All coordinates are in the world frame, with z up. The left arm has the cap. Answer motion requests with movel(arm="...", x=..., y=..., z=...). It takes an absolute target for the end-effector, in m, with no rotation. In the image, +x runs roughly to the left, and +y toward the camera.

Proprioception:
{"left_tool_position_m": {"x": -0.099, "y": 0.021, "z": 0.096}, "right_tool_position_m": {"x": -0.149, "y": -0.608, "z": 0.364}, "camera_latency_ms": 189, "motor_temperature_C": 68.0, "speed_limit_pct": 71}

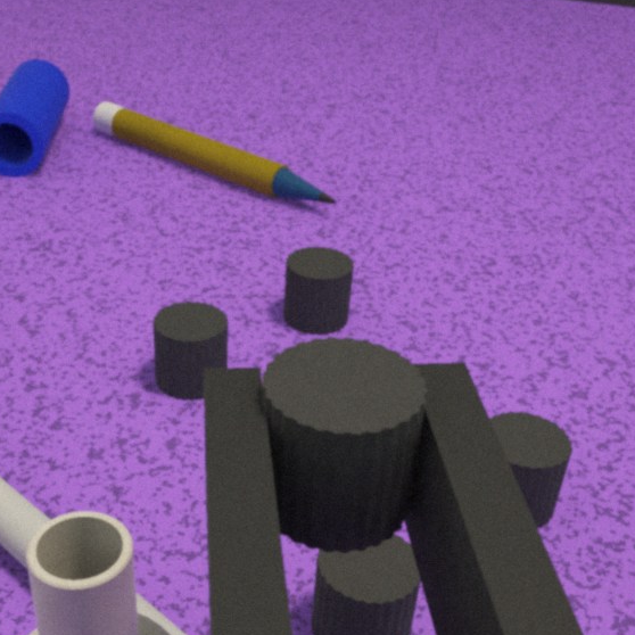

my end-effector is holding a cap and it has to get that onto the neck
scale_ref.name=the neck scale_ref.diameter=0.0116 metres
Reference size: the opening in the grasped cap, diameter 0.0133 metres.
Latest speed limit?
71%

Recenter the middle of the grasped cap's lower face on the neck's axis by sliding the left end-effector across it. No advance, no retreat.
movel(arm="left", x=-0.070, y=0.023, z=0.096)
